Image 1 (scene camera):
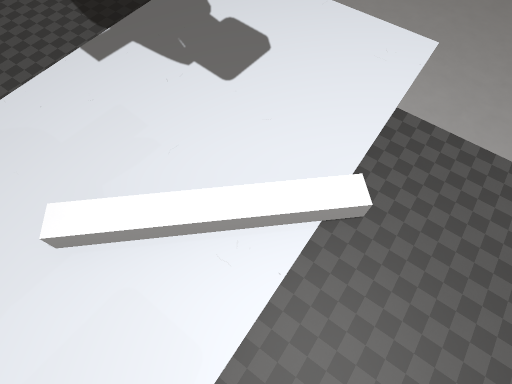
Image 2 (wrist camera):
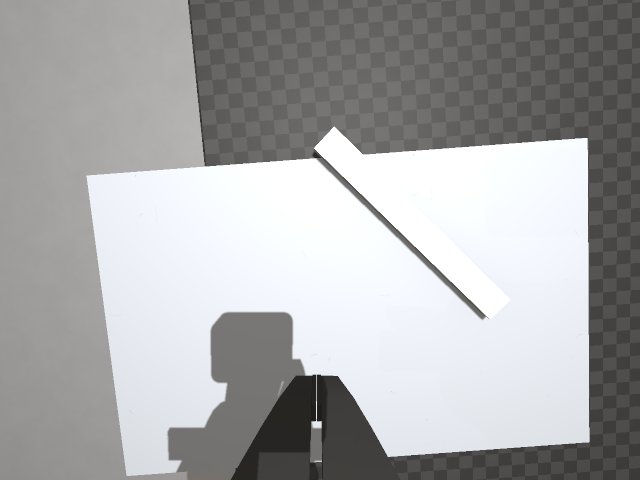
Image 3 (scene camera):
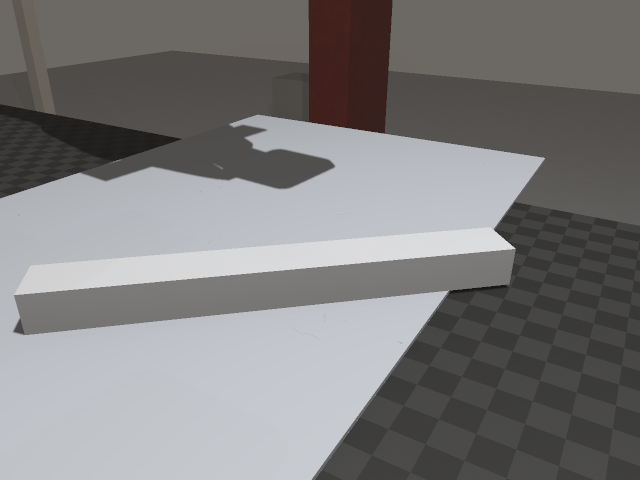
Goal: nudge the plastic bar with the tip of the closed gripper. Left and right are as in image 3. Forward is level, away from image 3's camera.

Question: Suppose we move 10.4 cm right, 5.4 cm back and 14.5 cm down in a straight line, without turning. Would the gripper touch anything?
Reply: No
